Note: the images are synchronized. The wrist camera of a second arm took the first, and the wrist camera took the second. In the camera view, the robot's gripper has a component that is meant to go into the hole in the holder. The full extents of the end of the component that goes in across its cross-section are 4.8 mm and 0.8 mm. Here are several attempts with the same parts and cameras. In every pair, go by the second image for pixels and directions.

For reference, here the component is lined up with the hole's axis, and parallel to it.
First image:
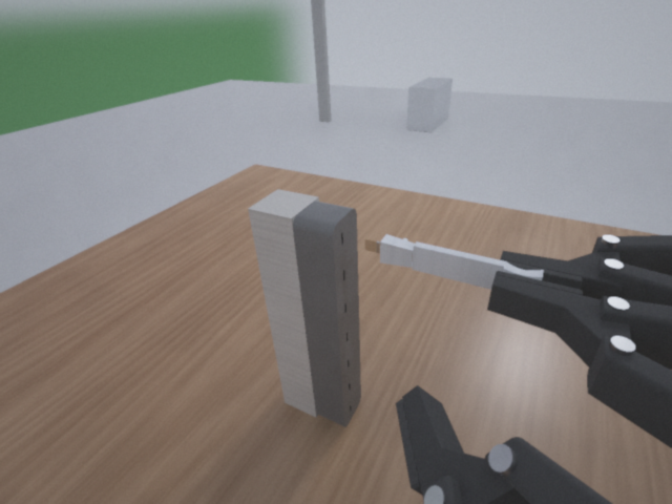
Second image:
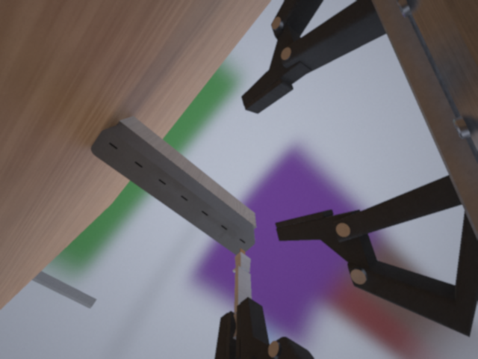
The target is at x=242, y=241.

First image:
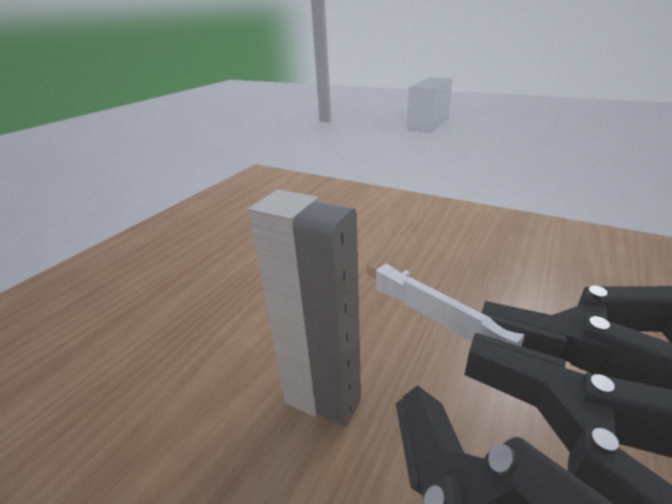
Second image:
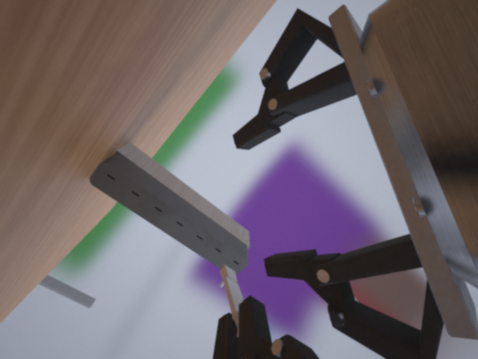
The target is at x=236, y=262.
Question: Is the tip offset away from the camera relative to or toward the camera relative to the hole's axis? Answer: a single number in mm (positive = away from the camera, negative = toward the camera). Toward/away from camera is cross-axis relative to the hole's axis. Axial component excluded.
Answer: -7
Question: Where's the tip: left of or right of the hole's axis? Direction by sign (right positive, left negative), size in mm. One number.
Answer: -7
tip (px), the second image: x=225, y=265
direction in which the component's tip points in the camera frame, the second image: [-0.24, -0.19, 0.95]
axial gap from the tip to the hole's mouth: 10 mm

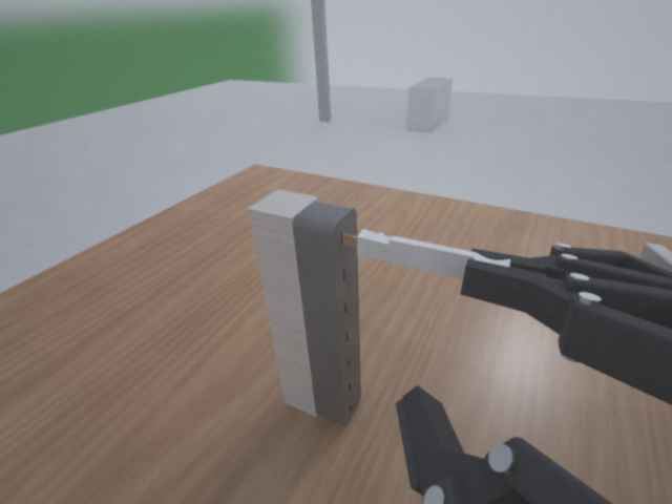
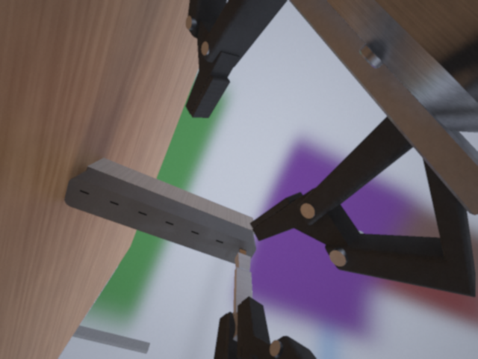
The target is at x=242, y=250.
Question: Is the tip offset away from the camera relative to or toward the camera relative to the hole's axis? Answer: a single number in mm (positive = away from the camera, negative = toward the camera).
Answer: 0
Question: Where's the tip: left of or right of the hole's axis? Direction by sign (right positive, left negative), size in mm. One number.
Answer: 0
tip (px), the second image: x=242, y=250
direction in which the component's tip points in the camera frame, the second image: [0.00, -0.41, 0.91]
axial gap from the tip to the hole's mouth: 0 mm
